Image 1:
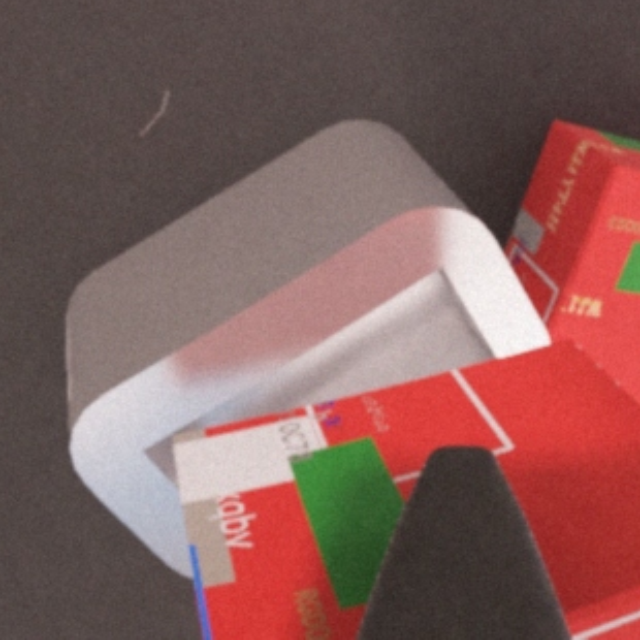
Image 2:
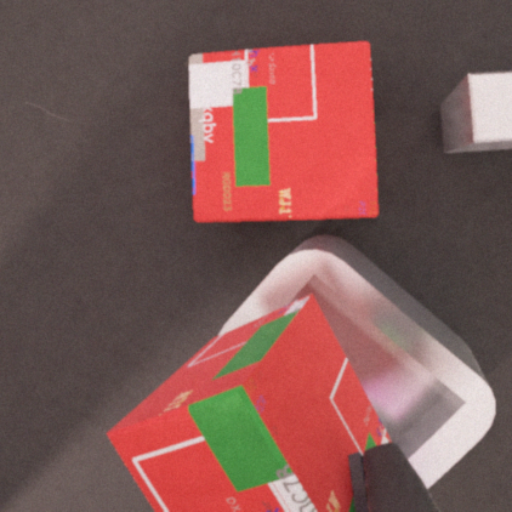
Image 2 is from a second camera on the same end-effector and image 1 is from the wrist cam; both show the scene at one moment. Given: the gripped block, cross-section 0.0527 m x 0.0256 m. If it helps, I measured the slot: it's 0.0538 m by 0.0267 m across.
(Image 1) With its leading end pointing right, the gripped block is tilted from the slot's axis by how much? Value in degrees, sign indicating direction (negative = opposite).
0

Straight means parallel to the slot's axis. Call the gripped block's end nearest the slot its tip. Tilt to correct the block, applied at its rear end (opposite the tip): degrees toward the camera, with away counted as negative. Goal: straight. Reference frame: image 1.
-7°

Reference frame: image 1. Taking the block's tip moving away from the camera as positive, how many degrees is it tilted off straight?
7°

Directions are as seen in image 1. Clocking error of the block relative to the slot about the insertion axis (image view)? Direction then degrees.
CW 22 deg

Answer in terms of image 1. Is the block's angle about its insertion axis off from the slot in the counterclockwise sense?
No.

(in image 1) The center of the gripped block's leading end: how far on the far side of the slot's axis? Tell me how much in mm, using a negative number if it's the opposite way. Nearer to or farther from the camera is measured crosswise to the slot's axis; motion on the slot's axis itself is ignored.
-7.2

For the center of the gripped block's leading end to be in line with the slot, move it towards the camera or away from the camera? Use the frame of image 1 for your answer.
Away
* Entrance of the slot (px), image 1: [333, 419]
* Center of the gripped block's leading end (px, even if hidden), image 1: [391, 467]
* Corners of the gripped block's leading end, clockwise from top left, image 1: [179, 435], [562, 341], [574, 484], [222, 580]
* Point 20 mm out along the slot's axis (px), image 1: [370, 498]
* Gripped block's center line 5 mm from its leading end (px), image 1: [401, 487]
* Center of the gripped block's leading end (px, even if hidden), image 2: [317, 415]
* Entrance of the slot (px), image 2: [358, 377]
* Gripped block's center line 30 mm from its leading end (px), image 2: [284, 486]
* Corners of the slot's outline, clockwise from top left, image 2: [314, 274], [466, 402], [397, 469], [248, 346]
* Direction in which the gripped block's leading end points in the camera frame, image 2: [0.25, -0.05, 0.97]
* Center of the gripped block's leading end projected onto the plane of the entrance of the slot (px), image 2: [326, 380]
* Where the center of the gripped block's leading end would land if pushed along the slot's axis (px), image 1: [344, 373]

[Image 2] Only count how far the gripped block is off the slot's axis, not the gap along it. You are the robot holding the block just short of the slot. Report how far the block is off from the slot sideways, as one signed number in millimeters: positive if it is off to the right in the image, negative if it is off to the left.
-8.1 mm

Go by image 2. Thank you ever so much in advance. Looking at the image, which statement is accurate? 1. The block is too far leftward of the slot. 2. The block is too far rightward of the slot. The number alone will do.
1
